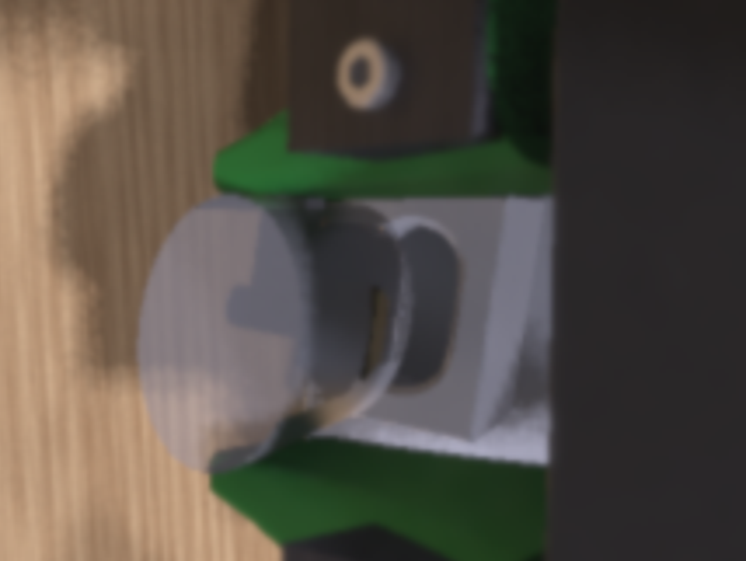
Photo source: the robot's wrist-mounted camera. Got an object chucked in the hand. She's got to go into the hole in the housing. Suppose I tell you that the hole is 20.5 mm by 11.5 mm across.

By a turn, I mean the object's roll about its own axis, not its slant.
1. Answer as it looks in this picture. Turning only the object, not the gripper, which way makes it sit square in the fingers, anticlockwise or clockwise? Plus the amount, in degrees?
8 deg anticlockwise
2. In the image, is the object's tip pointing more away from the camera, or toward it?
away
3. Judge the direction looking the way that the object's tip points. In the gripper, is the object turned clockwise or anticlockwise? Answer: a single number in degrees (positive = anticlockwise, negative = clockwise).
-8
